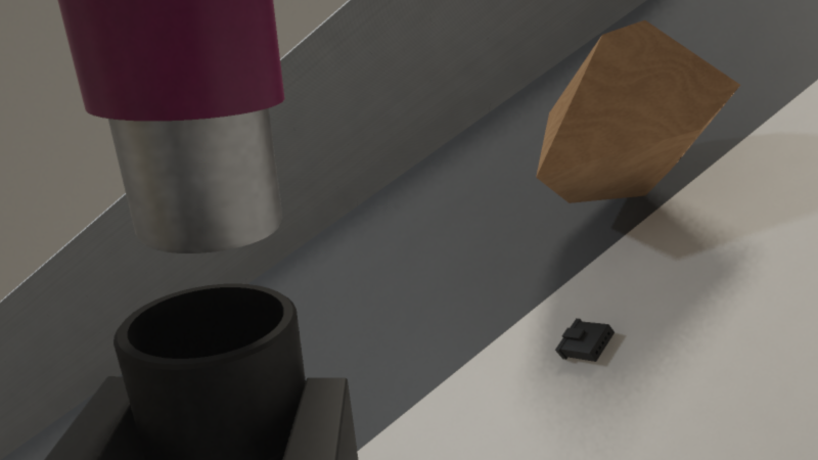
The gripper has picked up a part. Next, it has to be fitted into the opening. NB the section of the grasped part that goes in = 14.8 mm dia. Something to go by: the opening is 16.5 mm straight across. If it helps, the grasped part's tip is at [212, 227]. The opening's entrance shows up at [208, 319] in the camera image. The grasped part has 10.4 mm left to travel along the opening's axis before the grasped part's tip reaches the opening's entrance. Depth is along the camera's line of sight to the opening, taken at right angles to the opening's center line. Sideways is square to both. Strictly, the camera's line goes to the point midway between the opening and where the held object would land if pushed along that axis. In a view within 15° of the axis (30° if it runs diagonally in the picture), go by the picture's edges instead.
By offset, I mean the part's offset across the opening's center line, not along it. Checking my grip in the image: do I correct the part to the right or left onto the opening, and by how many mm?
Left, 2.1 mm
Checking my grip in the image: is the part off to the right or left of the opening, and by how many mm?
Right, 2.1 mm
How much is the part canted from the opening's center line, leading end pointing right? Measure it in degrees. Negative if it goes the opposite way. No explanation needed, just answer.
0.0
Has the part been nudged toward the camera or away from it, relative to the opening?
Away from it
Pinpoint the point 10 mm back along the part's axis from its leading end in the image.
[195, 134]
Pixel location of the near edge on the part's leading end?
[217, 251]
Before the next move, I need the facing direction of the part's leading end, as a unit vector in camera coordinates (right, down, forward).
[-0.01, 0.89, 0.45]
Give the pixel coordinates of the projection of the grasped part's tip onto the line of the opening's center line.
[191, 232]
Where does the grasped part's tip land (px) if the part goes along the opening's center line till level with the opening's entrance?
[227, 313]
